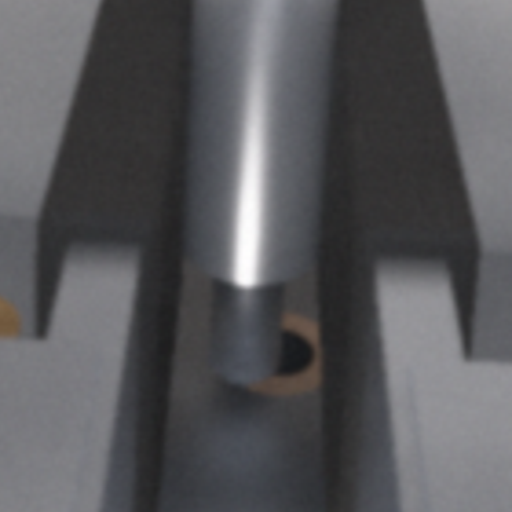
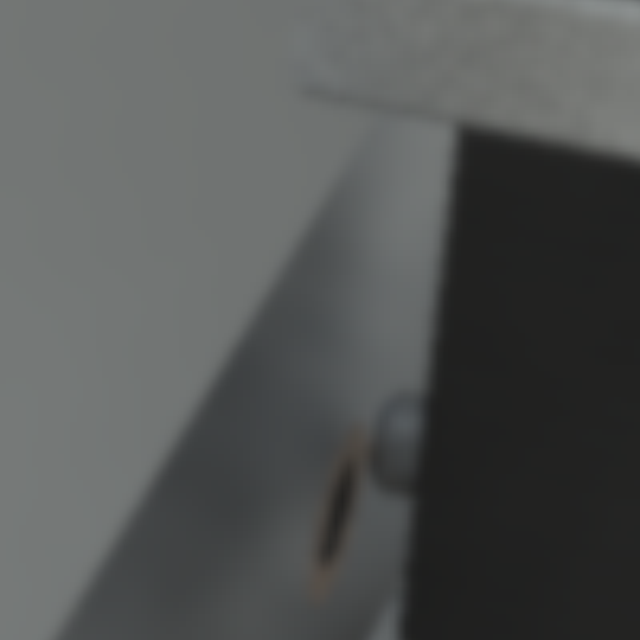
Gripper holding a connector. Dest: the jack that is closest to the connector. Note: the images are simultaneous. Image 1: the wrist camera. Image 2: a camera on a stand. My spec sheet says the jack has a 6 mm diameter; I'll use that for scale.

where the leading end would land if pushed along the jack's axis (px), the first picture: [243, 379]
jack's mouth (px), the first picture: [277, 352]
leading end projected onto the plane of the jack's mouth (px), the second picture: [358, 432]
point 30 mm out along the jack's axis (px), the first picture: [297, 2]
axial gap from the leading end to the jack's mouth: 1 mm
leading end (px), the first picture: [243, 367]
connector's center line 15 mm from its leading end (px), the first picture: [254, 194]
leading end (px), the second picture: [378, 436]
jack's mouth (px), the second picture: [337, 513]
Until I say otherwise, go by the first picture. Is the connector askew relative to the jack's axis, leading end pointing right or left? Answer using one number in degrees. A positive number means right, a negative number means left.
0
